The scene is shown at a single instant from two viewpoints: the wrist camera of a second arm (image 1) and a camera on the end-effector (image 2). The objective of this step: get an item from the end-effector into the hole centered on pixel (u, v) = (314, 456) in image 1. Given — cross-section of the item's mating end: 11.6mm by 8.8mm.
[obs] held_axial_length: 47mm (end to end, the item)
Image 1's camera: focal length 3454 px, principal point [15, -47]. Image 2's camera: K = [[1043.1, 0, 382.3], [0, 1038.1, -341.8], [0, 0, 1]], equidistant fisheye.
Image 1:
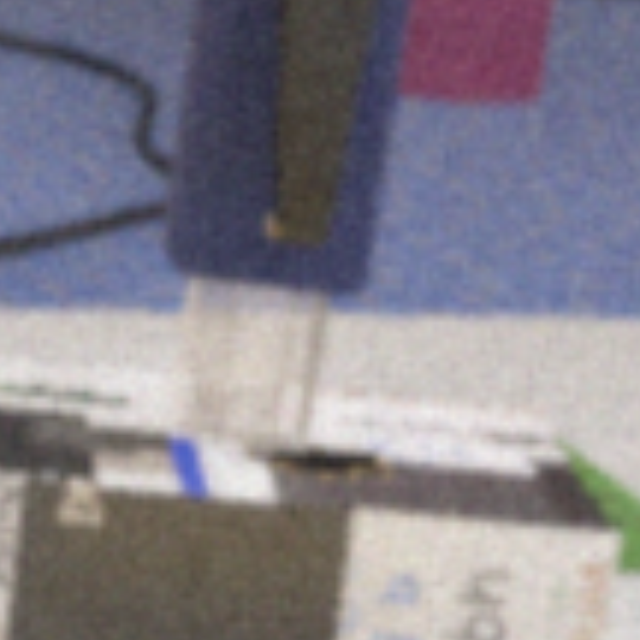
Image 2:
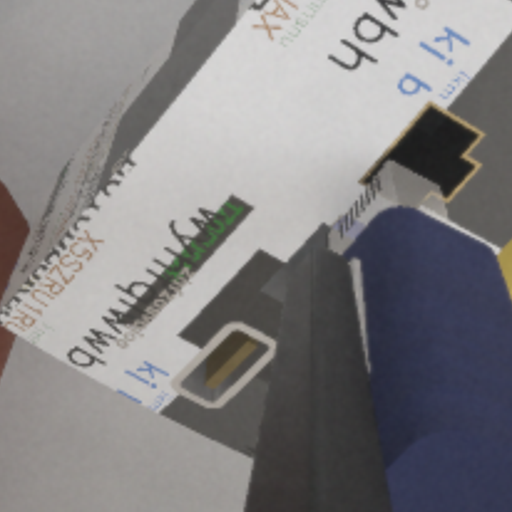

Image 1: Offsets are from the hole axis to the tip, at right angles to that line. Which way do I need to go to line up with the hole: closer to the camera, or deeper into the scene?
Deeper into the scene.

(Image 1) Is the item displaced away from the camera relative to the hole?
No

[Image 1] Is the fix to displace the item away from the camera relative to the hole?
Yes

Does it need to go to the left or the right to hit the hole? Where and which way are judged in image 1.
right

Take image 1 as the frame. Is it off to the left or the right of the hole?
left

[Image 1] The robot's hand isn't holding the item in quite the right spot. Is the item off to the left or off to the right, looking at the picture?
It's off to the left.
